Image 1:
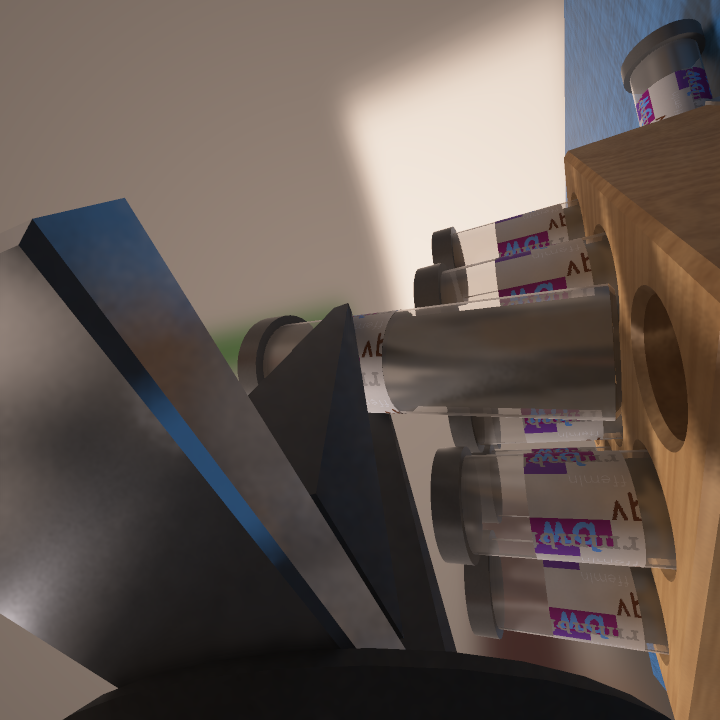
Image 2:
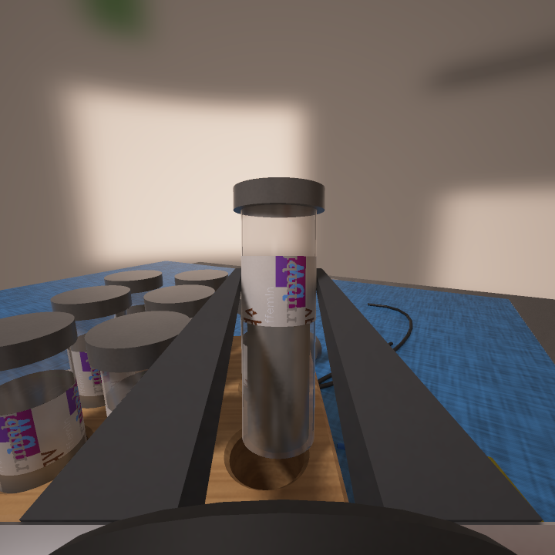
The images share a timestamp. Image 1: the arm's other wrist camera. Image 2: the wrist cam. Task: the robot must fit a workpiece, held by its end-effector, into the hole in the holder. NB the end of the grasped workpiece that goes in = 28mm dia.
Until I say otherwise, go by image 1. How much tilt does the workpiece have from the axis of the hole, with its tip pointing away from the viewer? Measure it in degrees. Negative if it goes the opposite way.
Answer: -6.9
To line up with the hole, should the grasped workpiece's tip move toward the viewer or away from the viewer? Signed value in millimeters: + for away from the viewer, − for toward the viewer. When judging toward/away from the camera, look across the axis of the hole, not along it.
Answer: 2.1
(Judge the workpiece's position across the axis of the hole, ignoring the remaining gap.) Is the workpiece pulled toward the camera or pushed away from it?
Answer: pulled
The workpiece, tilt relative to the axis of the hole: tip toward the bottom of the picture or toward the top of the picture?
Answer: Down
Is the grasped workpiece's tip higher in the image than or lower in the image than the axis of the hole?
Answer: Higher
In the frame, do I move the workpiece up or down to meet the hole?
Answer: down
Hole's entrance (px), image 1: (654, 367)
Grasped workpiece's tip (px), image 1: (616, 351)
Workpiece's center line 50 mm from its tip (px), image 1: (396, 361)
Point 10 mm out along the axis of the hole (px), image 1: (596, 373)
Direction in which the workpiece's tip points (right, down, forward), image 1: [0.85, -0.04, -0.53]
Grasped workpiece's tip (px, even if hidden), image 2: (278, 436)
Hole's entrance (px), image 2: (266, 451)
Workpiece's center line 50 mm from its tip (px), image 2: (278, 309)
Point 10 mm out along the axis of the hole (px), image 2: (266, 429)
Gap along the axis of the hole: 6.1 mm
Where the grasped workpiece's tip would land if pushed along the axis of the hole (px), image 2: (278, 449)
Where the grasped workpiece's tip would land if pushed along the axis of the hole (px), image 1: (653, 347)
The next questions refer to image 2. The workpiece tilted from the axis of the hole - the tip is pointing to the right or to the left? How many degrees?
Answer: Left, 0.7°
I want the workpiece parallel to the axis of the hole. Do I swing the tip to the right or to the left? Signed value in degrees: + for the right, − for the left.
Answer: 0.7
